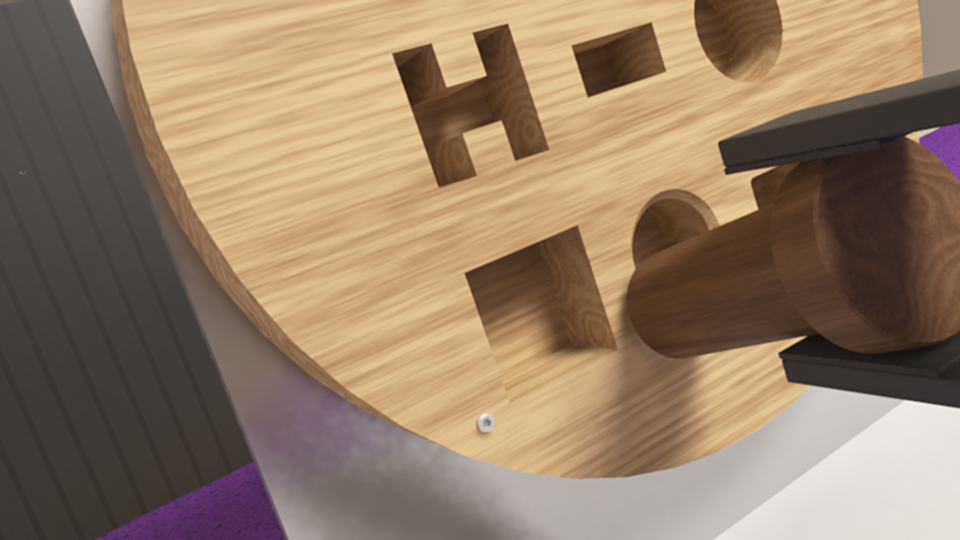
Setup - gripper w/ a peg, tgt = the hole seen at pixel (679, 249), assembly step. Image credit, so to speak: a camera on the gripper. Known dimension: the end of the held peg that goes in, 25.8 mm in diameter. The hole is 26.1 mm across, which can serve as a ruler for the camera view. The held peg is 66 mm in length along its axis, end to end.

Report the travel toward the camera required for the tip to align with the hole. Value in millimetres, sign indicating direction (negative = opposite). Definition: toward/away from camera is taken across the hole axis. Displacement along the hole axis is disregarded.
-6.2

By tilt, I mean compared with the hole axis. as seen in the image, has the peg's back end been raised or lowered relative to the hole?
it's been raised.

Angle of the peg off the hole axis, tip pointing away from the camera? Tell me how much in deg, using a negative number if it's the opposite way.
+7

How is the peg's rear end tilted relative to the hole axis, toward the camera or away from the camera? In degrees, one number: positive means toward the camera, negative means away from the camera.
+7

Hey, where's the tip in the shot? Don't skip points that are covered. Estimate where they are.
(671,305)

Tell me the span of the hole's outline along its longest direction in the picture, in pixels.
105 px

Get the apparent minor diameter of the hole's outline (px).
81 px

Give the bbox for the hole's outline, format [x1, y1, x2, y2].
[637, 197, 718, 302]

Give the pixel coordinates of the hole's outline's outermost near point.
(637,249)

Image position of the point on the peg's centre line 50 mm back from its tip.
(829,257)

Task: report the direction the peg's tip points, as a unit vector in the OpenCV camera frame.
[-0.33, 0.21, 0.92]

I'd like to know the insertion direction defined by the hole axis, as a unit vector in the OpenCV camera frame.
[-0.46, 0.03, 0.89]

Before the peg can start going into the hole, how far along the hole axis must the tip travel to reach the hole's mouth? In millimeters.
3.6 mm

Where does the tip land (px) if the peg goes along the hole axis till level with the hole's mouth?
(661,305)

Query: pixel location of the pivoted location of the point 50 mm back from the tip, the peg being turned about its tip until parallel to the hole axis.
(859,309)
